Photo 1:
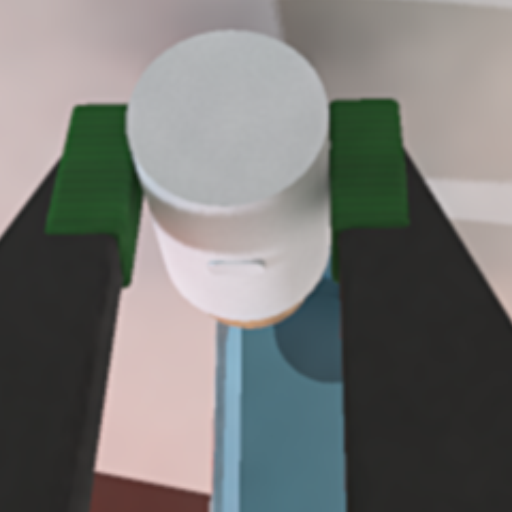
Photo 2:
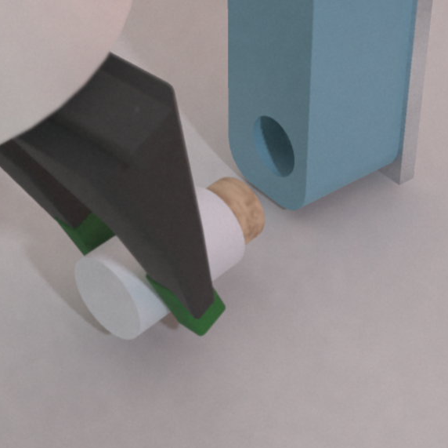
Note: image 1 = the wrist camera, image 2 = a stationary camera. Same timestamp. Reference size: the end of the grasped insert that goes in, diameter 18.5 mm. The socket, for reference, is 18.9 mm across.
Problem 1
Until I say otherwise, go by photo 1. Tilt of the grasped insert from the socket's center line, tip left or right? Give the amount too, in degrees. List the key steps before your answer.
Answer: Tip at (251, 271)
30 mm back along its center line: (238, 182)
If it were straight, that would be at (272, 191)
The difference has a component of 35.8 px left
At about 7.74 px/mm, that's 35.8 / 7.74 = 4.6 mm
Its tail end leans asin(4.6 / 30) = 9° that way, so its tip points right
Answer: 9° right
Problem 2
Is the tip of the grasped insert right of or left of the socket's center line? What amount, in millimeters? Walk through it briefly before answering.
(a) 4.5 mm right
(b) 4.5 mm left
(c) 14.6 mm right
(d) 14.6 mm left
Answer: Tip at (251, 271), socket at (329, 327)
Gap along the axis ≈ 23.7 mm
Pushed straight in, it lands at (238, 320)
Its miss has a component of 88.0 px left
Scale that way ≈ 6.02 px/mm
Offset = 88.0 / 6.02 = 14.6 mm
Answer: d
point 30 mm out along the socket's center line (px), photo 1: (359, 265)
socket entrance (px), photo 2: (273, 146)
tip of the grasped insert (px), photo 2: (240, 205)
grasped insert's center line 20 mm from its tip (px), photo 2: (187, 242)
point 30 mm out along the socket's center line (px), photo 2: (188, 185)
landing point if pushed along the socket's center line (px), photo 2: (307, 173)
